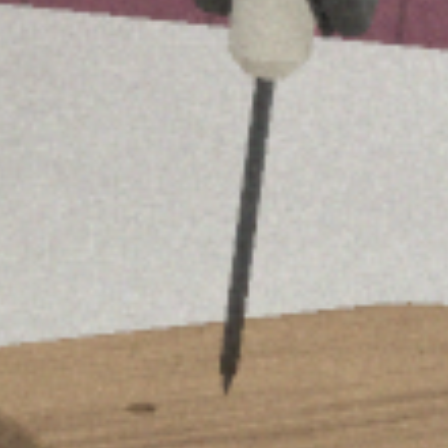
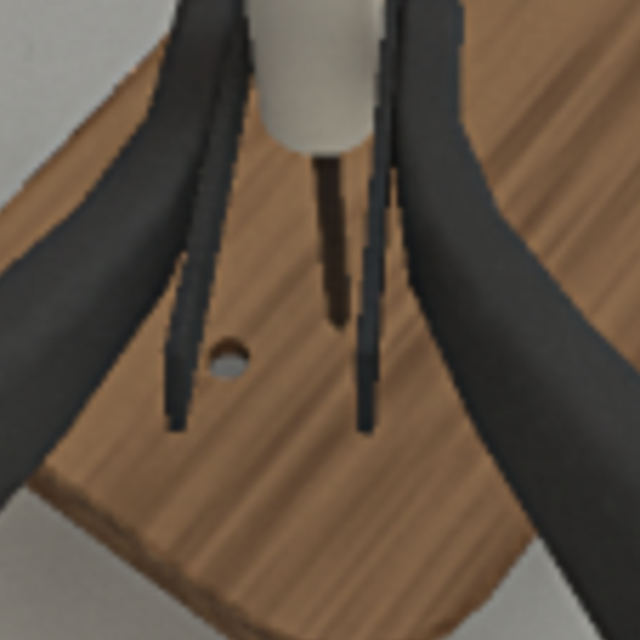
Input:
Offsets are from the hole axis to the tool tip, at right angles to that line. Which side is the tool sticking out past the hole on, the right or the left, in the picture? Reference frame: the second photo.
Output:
right

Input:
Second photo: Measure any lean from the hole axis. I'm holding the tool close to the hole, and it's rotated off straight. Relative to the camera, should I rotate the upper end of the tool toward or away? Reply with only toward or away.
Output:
toward

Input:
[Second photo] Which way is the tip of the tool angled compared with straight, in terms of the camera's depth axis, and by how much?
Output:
Toward the camera, 2.4°
